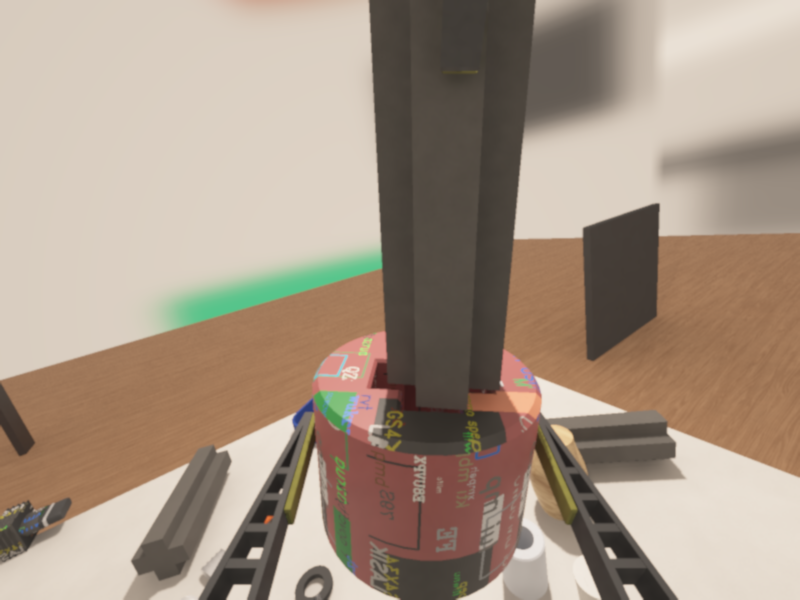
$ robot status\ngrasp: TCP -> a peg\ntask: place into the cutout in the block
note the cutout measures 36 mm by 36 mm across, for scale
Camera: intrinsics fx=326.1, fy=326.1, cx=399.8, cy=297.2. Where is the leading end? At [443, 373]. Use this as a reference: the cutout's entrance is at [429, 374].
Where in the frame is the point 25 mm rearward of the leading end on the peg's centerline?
[444, 298]
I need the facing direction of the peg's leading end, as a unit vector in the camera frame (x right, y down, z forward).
[0.03, 0.94, 0.35]
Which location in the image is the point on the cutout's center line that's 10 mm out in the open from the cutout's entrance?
[431, 346]
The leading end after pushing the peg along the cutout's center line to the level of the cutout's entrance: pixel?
[442, 377]
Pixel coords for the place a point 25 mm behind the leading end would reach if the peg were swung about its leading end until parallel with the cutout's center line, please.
[447, 297]
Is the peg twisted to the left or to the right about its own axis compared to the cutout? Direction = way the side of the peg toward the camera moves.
left
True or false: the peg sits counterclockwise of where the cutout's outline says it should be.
False.
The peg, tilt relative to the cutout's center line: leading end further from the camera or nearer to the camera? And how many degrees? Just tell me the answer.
4° further
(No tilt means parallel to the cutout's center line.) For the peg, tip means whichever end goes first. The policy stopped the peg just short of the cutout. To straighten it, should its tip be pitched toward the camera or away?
Its tip should be pitched toward the camera.
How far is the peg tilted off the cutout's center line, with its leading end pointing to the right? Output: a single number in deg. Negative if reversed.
2
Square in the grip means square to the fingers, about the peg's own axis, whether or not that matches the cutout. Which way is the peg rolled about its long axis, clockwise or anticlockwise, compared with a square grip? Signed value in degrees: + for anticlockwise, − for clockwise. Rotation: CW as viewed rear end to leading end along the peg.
0
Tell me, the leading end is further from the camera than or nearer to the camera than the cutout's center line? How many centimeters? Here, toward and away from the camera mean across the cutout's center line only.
0.11 cm nearer
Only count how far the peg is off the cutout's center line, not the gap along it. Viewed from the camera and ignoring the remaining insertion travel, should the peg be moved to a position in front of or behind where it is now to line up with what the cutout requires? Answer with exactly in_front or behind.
behind
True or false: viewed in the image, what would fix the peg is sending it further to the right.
False
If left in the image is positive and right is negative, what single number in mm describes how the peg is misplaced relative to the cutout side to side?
-4.1 mm
